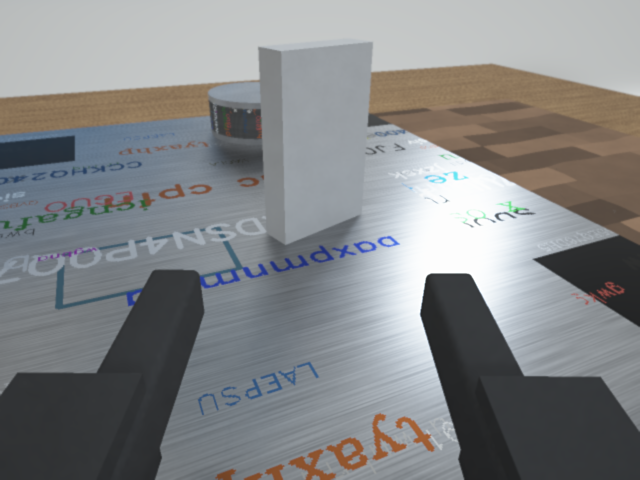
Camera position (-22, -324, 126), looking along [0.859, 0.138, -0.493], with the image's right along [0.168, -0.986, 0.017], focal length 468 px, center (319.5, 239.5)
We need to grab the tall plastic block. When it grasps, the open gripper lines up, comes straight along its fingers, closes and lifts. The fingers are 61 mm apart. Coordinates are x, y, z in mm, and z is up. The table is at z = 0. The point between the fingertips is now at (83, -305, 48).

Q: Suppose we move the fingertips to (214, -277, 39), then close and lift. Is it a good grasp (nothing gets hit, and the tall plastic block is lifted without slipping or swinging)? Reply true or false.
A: true

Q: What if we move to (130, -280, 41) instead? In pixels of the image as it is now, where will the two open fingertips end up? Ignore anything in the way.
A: (189, 227) and (350, 229)

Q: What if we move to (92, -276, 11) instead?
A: (143, 355) and (321, 356)

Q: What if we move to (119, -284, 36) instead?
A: (189, 254) and (356, 256)

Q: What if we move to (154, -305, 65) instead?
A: (268, 152) and (423, 154)

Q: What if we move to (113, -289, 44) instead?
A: (191, 244) and (368, 246)

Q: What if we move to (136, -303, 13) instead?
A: (254, 286) and (401, 287)

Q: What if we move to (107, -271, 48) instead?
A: (134, 237) and (317, 239)
